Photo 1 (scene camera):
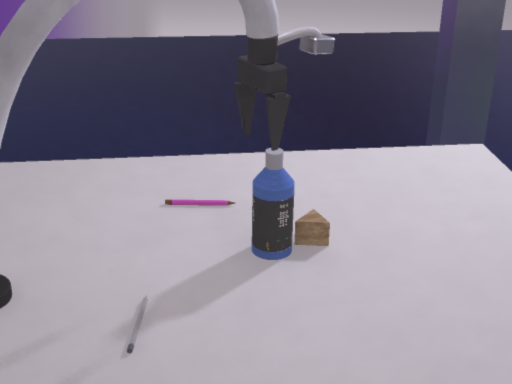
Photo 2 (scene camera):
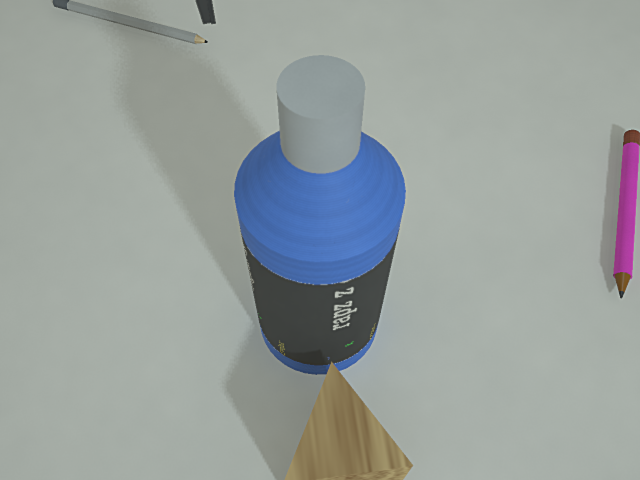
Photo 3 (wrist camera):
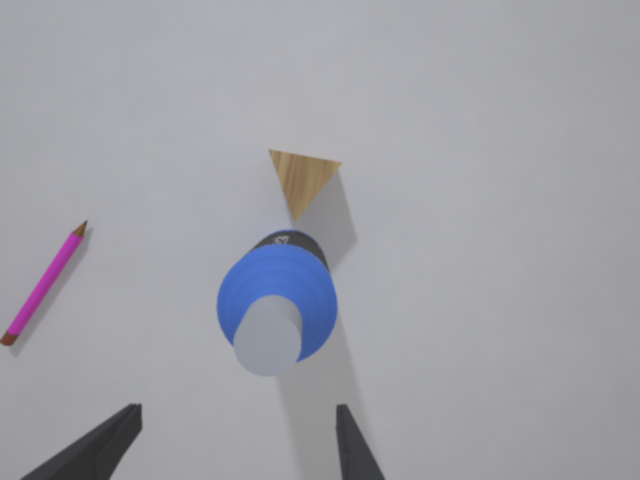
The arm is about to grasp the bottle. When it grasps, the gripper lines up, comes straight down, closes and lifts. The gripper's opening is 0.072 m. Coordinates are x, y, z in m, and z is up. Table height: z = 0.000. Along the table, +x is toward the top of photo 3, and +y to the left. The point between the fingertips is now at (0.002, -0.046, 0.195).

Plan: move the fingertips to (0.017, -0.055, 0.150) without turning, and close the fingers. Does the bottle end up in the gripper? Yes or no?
Yes

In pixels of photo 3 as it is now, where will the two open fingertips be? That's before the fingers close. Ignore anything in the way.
(199, 334) and (347, 335)

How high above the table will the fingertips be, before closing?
0.150 m

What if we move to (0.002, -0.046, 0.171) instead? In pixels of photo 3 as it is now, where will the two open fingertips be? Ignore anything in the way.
(166, 385) and (331, 386)

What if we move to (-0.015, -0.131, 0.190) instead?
(368, 445) and (546, 445)

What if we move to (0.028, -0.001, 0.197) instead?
(6, 352) and (211, 353)

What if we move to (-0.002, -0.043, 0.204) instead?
(123, 441) and (329, 441)
